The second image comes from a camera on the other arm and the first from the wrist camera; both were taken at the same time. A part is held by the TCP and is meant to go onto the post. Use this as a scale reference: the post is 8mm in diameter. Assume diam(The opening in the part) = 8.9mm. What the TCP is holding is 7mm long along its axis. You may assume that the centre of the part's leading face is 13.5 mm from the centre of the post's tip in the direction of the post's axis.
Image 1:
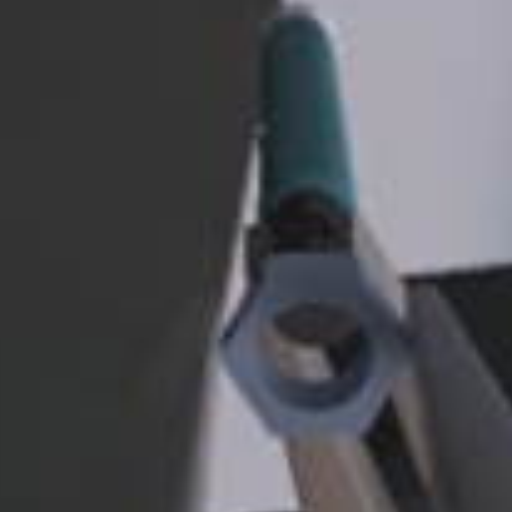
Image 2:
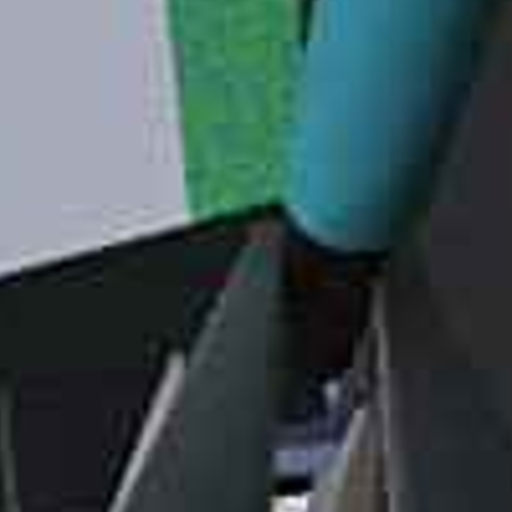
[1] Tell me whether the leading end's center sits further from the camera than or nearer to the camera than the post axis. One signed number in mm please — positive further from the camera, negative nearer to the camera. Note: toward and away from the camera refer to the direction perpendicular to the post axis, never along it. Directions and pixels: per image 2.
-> 2.5
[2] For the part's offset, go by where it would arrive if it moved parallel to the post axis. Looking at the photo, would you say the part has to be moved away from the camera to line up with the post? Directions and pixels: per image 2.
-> No
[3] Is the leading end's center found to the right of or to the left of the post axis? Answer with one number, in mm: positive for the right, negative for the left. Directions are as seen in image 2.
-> -0.9
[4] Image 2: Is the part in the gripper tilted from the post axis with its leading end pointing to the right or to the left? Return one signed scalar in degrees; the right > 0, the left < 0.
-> 0
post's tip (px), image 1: (312, 307)
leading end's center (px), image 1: (314, 329)
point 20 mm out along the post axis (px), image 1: (317, 388)
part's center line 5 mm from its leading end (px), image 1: (315, 350)
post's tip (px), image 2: (309, 344)
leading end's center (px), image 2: (288, 378)
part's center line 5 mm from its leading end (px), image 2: (283, 399)
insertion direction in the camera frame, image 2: [0.12, -0.43, -0.90]
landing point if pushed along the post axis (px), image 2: (306, 315)
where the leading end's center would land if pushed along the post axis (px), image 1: (311, 279)
